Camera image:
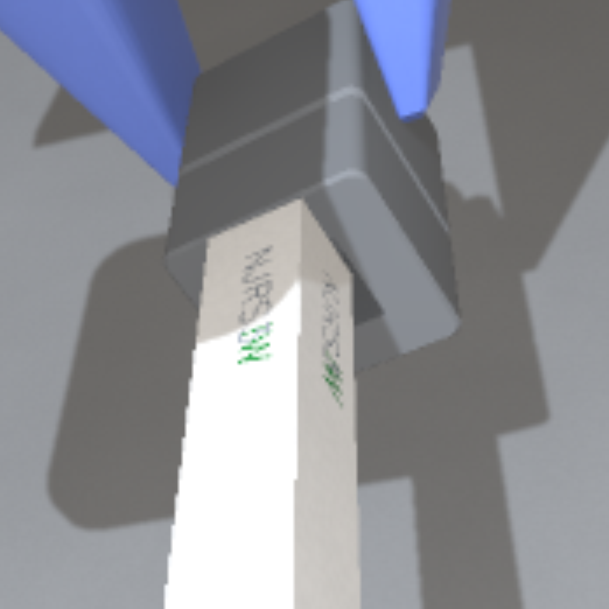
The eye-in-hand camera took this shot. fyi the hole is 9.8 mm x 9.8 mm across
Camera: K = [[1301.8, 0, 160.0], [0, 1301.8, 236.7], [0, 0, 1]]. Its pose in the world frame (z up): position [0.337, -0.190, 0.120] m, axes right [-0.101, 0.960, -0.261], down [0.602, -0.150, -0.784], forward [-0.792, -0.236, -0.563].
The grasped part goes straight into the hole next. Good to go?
No. Move the grasped part 2.9 mm right and 7.2 mm farther from the camera. Then guide it straight in.
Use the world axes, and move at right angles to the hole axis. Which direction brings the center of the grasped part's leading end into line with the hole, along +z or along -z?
-z
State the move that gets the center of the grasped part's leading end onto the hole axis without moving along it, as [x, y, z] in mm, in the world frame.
[0.1, 1.2, -7.6]
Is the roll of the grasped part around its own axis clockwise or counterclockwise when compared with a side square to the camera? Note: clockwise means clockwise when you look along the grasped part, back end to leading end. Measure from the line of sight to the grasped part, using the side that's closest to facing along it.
counterclockwise
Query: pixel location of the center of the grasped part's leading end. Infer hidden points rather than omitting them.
(280, 254)
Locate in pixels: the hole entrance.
(312, 296)
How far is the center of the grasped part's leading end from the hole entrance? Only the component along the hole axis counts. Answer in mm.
3.4 mm
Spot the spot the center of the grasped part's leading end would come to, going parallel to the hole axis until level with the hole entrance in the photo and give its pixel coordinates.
(281, 231)
